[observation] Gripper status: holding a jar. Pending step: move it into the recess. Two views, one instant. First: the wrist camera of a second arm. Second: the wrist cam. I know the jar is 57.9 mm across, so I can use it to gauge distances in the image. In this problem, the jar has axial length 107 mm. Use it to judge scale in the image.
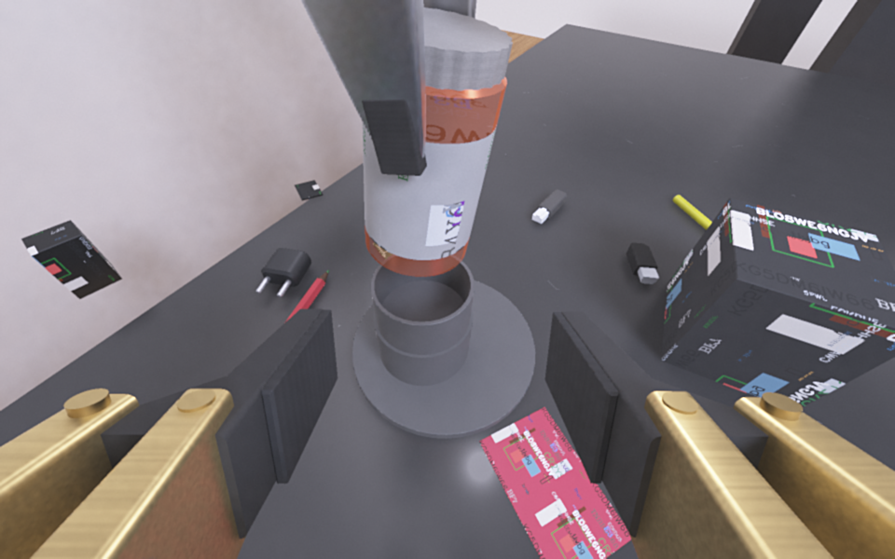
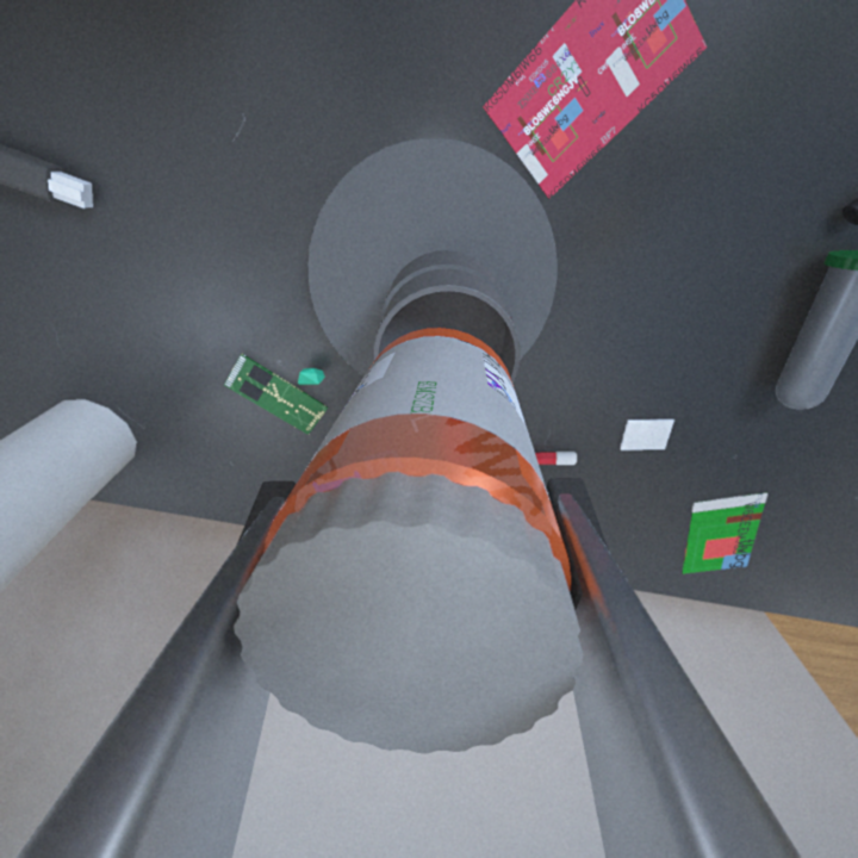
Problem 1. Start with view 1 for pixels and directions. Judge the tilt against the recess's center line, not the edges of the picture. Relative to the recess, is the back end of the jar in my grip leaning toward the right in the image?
Yes
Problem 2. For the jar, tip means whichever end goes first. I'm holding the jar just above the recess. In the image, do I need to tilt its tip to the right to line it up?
Yes
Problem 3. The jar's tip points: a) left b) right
a
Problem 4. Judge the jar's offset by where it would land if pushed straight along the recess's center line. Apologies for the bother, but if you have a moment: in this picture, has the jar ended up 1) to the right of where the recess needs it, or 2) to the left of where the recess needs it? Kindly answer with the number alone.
2
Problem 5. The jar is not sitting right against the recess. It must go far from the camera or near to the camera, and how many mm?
Near to the camera, by 5 mm.
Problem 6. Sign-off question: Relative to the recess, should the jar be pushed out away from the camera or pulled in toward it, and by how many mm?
In toward the camera, 5 mm
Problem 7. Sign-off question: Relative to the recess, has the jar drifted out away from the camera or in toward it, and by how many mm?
Out away from the camera, 5 mm
